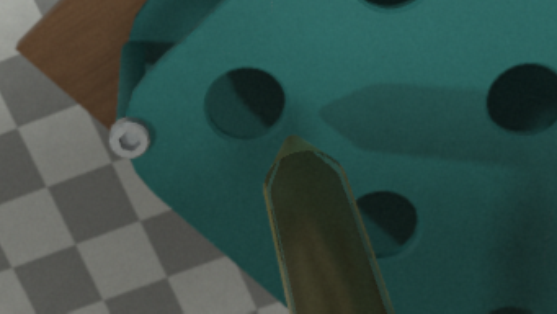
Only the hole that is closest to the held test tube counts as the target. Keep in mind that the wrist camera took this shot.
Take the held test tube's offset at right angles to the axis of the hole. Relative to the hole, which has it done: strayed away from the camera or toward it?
away
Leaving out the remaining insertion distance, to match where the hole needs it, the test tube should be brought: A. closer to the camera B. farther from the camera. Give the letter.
A
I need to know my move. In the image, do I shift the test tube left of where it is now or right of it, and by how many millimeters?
Left of it, 6.0 mm
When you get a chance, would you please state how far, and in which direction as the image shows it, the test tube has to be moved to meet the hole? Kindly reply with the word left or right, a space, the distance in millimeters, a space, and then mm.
left 6.0 mm
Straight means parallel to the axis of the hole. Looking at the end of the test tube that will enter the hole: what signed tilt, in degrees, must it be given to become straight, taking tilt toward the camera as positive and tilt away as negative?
-3°
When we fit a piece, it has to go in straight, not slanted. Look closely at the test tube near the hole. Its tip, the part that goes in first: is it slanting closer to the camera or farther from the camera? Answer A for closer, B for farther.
A
